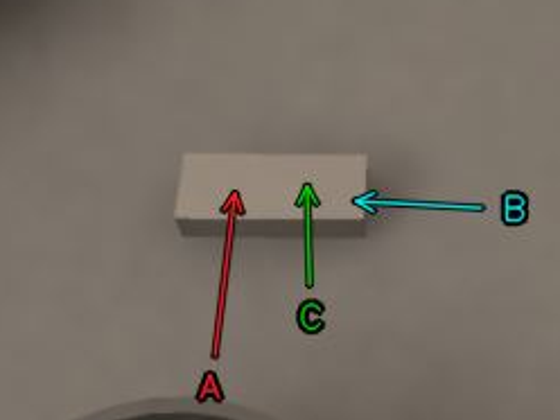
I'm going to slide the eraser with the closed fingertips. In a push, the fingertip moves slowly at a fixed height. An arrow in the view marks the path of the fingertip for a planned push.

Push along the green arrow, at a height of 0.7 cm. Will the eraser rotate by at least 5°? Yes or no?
Yes
